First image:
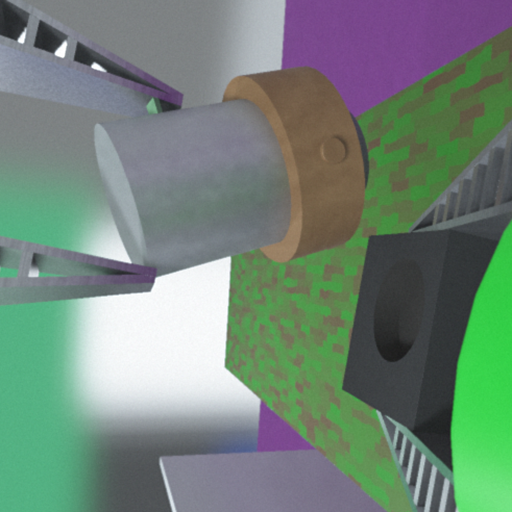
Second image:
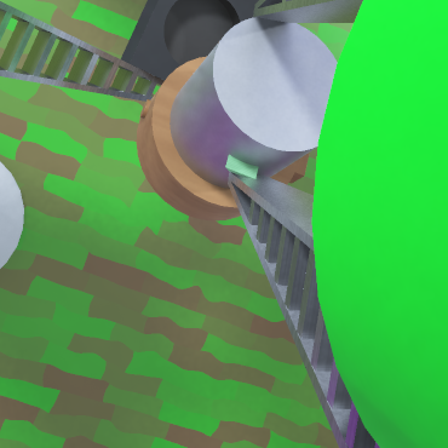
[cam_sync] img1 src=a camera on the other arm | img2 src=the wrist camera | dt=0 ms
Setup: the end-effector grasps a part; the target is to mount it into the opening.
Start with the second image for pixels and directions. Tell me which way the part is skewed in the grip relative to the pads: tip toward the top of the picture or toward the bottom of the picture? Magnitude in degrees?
Down, 27°

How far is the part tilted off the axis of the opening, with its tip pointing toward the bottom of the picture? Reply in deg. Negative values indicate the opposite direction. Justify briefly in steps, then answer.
Tip at (199, 154)
50 mm back along its center line: (280, 82)
If it were straight, that would be at (272, 194)
The difference has a component of 110.3 px toward the top of the picture
At about 4.84 px/mm, that's 110.3 / 4.84 = 22.8 mm
Its rear end leans asin(22.8 / 50) = 27° that way, so its tip points toward the bottom of the picture
Final answer: 27

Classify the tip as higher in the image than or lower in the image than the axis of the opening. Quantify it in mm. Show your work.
Tip at (199, 154), opening at (203, 31)
Gap along the axis ≈ 16.4 mm
Pushed straight in, it lands at (183, 145)
Its miss has a component of 115.4 px toward the bottom of the picture
Scale that way ≈ 3.38 px/mm
Offset = 115.4 / 3.38 = 34.1 mm
Final answer: Lower, 34.1 mm
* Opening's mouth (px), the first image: (397, 309)
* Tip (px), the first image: (342, 154)
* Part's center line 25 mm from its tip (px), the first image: (242, 177)
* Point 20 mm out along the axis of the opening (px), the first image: (314, 295)
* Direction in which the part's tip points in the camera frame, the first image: [0.86, -0.30, 0.42]
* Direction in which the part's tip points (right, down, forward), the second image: [-0.32, 0.37, 0.87]
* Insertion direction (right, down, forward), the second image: [-0.28, -0.09, 0.96]
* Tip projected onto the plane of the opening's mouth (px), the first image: (404, 171)

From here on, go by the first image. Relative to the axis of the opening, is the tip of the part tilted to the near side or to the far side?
Far side

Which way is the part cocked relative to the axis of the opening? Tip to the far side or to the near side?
Far side

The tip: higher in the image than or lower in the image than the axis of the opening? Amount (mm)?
Higher, 31.6 mm

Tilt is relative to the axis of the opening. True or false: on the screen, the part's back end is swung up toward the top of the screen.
False

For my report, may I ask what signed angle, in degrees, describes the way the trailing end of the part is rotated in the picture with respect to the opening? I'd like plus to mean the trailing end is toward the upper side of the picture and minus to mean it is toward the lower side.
-25°
